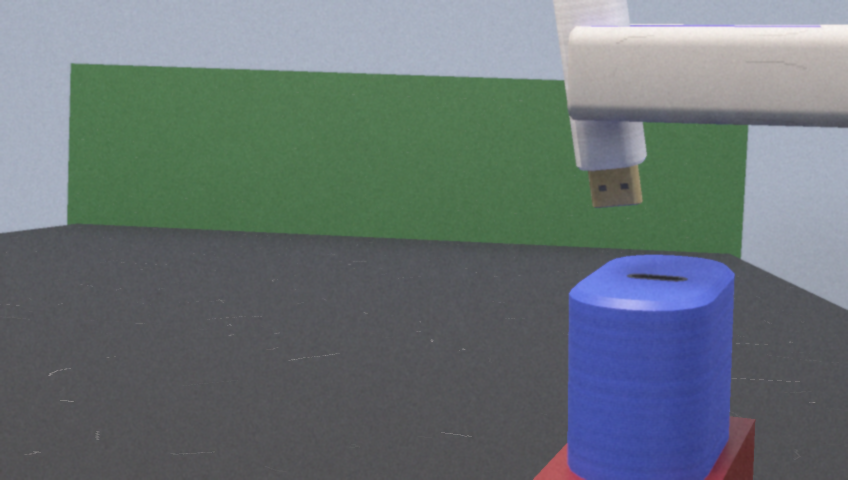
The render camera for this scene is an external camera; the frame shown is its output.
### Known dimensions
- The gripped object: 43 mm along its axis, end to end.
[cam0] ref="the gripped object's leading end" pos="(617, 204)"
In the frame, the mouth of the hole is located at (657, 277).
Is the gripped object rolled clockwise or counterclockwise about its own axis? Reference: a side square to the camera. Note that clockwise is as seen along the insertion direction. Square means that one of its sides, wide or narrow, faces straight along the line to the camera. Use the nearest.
clockwise

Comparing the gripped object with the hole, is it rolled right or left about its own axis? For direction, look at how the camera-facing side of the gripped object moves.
right

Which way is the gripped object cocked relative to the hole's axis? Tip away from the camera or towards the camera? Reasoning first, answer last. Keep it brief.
If it were straight, the gripped object would be seen about 81° from end-on
It's seen about 77° from end-on
Its rear end leans 81 - 77 = 4° towards the camera, so its tip points away from the camera
So: away

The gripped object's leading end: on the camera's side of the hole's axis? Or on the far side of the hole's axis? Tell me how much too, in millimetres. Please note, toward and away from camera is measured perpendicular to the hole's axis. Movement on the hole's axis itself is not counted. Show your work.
Tip at (617, 204), hole at (657, 277)
Gap along the axis ≈ 11.8 mm
Pushed straight in, it lands at (616, 275)
Its miss has a component of 1.6 px away from the camera
Scale that way ≈ 1.25 px/mm
Offset = 1.6 / 1.25 = 1.3 mm
So: 1.3 mm to the far side
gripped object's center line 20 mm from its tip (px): (601, 85)
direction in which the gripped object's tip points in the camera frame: [0.17, 0.96, 0.24]
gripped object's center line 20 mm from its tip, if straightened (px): (619, 83)
